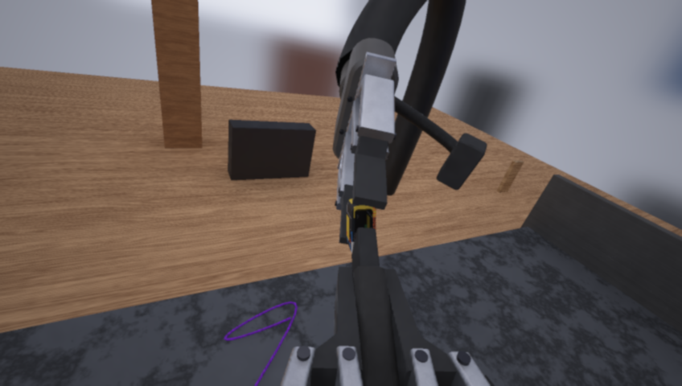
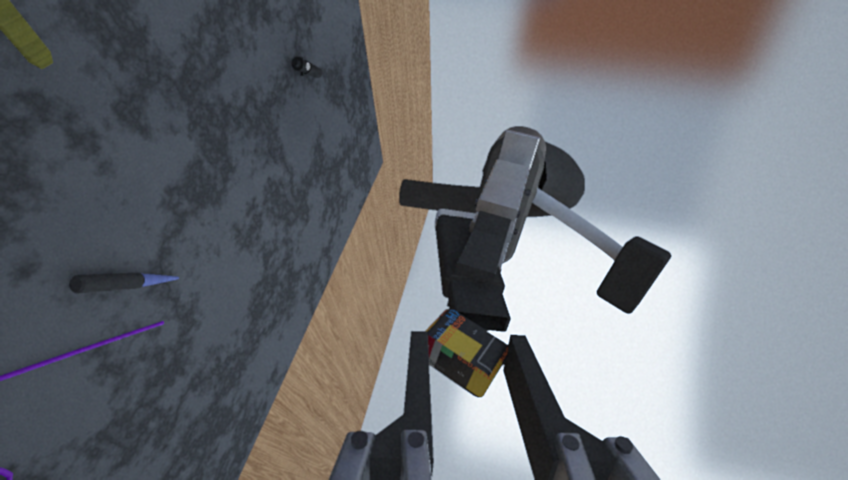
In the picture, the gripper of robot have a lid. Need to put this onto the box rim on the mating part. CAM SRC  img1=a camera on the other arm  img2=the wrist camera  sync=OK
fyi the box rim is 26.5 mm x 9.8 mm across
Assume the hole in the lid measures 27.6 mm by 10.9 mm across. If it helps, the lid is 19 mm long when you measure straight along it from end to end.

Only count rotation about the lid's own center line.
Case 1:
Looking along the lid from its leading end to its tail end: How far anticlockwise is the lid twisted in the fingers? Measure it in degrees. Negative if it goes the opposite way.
9.9
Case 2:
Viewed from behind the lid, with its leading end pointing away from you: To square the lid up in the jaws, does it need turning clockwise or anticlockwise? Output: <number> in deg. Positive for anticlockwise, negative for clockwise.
9.9
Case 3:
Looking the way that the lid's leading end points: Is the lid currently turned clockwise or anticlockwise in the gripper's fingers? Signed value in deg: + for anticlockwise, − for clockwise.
-9.9
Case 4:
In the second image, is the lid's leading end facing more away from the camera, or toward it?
Away
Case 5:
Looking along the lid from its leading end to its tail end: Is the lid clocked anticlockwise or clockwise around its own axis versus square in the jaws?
Anticlockwise
